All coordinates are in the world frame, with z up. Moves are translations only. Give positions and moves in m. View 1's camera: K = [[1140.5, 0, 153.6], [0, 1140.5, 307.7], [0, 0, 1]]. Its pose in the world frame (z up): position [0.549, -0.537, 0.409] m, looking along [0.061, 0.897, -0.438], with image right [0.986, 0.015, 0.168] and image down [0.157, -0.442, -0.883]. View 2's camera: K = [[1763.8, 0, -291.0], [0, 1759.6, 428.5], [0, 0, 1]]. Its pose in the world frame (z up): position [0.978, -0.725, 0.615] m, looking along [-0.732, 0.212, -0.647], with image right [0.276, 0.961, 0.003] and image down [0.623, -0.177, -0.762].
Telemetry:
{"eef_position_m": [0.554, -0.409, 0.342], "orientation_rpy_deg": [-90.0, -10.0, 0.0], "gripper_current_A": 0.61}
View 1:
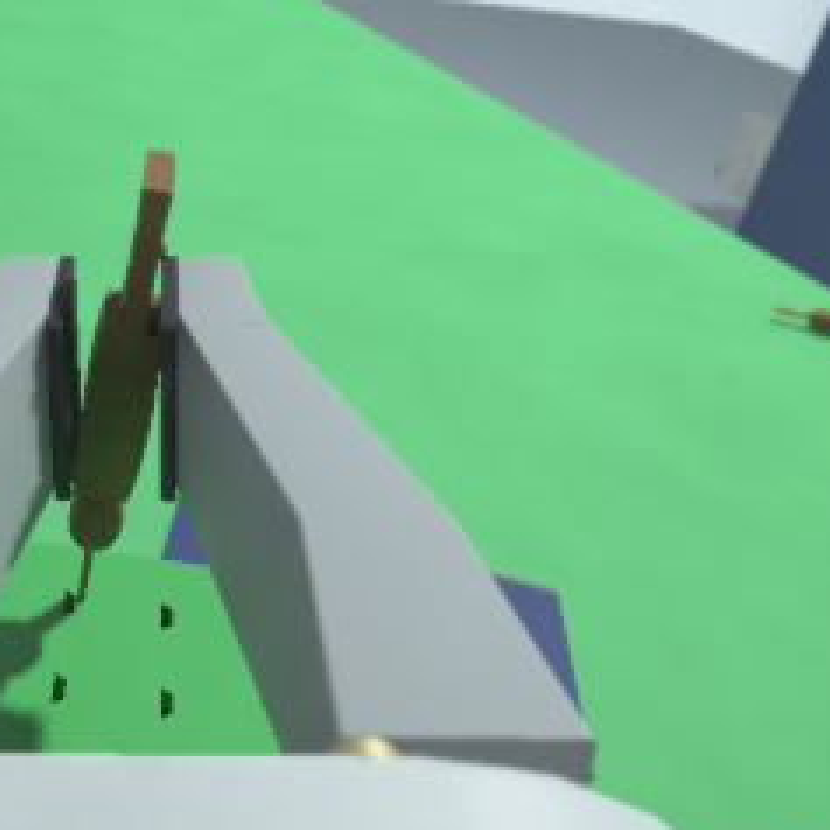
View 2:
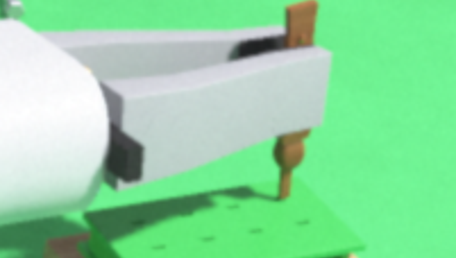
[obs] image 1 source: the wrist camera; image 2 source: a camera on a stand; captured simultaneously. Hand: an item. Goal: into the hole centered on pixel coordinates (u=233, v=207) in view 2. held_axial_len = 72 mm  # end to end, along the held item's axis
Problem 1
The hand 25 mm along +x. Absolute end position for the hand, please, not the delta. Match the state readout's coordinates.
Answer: [0.579, -0.409, 0.342]
